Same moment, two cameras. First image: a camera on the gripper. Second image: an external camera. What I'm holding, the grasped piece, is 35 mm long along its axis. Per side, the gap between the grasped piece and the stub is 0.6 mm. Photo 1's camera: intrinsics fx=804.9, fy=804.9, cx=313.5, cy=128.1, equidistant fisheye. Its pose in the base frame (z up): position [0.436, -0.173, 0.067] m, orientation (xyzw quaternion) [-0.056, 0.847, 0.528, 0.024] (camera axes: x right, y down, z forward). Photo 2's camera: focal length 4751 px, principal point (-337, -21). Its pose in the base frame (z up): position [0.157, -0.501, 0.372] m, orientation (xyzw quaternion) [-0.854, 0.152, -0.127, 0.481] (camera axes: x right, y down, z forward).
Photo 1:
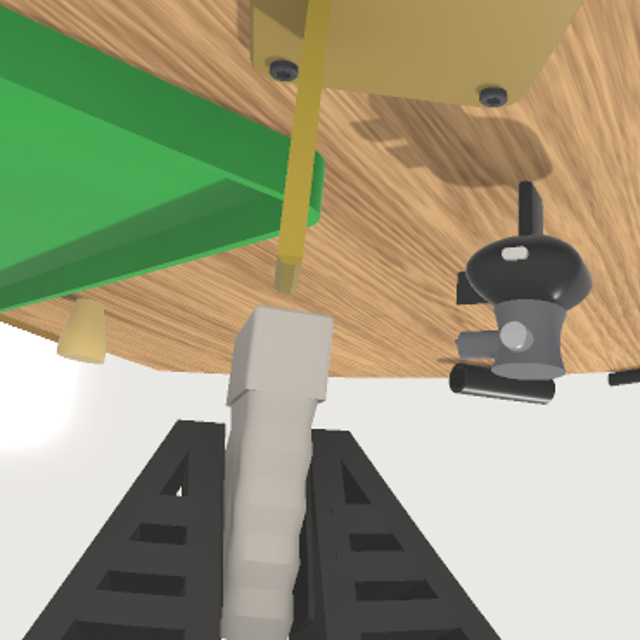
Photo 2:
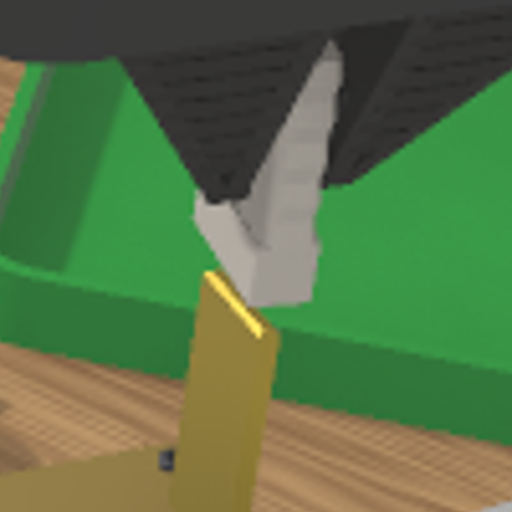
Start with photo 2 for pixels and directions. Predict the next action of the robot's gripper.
Twist the grasped piece 8° counterclockwise, as seen from its back end. Then push it straight on.

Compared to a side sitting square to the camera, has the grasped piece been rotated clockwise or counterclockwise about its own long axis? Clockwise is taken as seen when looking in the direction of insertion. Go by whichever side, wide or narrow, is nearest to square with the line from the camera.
Counterclockwise
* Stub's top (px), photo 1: (286, 279)
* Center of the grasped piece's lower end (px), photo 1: (280, 327)
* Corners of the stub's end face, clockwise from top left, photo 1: (282, 263), (295, 264), (290, 294), (279, 292)
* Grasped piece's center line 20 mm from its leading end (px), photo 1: (259, 498)
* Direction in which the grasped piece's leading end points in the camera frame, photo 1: [0.11, -0.89, 0.44]
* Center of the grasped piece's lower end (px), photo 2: (250, 260)
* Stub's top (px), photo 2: (242, 298)
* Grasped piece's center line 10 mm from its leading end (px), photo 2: (262, 193)
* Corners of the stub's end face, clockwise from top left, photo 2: (211, 270), (221, 268), (273, 327), (262, 329)
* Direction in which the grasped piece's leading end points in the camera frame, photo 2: [-0.08, 0.86, 0.50]
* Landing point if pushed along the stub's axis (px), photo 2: (244, 300)
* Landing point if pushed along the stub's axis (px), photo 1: (285, 278)
